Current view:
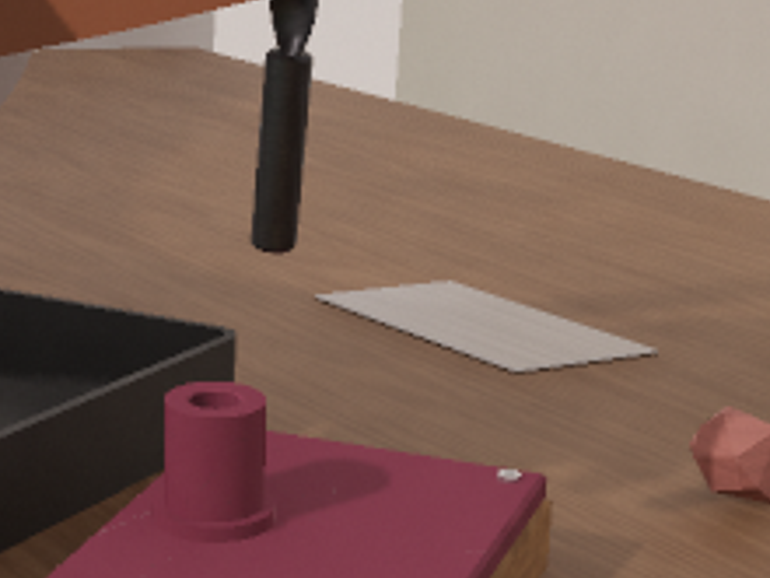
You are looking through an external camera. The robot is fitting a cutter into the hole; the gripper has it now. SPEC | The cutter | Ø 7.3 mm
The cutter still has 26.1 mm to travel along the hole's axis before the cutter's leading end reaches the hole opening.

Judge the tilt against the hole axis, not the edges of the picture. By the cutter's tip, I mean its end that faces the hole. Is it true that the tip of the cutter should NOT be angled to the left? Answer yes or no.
yes
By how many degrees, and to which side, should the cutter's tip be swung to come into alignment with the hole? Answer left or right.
4 degrees, right
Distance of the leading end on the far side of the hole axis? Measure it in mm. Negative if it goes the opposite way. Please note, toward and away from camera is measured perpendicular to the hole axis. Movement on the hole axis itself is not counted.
-0.7
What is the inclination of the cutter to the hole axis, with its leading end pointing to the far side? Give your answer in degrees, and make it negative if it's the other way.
0
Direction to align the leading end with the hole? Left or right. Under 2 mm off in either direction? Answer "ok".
left
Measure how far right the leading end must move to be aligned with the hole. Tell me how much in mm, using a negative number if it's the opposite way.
-9.0
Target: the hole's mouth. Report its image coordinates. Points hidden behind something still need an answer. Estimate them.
(215, 399)
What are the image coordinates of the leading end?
(273, 247)
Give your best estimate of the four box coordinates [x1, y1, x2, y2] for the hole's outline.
[189, 390, 240, 408]
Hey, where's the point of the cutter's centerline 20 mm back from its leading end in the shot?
(283, 124)
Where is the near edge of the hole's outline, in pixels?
(214, 408)
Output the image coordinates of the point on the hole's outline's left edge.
(189, 398)
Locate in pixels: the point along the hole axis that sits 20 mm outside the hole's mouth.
(216, 282)
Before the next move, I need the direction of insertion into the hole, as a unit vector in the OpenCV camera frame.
[-0.01, 0.91, 0.41]
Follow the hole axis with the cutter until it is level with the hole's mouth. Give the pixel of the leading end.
(270, 401)
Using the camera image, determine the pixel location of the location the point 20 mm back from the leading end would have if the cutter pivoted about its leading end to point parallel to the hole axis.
(275, 123)
